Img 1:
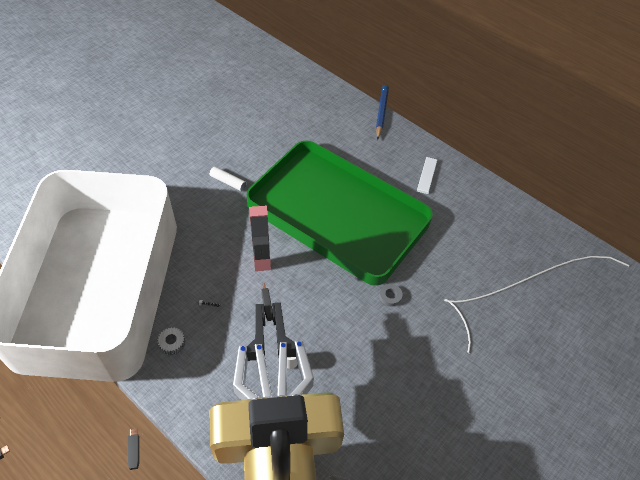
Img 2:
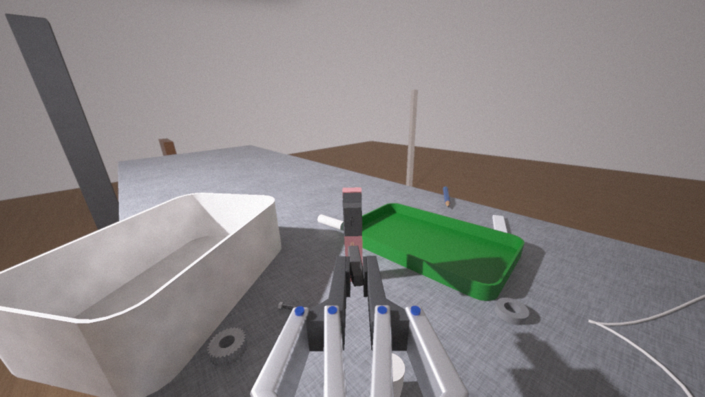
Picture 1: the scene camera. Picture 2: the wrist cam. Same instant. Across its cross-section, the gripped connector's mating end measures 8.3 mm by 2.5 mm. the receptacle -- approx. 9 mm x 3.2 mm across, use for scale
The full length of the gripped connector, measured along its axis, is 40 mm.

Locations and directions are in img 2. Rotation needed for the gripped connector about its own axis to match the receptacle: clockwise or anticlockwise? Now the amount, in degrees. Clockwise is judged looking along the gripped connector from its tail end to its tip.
Can't tell exactly from this view: probably between 4 degrees clockwise and 24 degrees anticlockwise. I'd look again from closer, or from another side.
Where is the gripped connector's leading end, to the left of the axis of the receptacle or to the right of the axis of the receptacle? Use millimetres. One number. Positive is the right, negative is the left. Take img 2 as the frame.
-0.4
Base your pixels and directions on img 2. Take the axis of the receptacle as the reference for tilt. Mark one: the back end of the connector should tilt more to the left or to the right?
left
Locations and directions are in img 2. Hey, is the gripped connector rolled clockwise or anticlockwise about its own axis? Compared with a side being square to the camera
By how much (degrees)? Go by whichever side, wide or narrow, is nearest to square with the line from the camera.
Hard to tell from this view: somewhere between 25 degrees clockwise and 3 degrees anticlockwise. A closer look or another angle would help.
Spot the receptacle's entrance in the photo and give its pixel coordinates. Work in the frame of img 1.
(261, 252)
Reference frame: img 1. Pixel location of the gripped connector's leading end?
(263, 285)
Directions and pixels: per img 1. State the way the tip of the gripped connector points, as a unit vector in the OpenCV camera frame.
[-0.21, -0.80, 0.57]
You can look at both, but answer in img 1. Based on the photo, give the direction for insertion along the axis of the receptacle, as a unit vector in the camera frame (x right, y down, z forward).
[-0.12, -0.81, 0.57]
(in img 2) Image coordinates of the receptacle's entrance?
(352, 221)
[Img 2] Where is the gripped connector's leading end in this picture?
(352, 246)
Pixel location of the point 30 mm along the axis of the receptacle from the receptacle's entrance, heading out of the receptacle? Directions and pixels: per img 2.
(352, 238)
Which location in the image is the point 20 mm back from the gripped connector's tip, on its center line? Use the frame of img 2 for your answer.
(355, 262)
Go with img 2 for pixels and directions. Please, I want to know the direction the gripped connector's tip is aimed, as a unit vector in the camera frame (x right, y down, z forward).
[-0.08, -0.36, 0.93]
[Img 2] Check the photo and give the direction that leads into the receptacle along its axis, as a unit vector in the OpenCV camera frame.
[0.01, -0.37, 0.93]
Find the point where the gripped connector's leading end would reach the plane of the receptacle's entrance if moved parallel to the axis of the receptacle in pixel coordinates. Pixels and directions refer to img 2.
(352, 223)
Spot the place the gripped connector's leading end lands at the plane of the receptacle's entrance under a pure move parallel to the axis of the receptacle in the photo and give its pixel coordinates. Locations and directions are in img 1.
(261, 252)
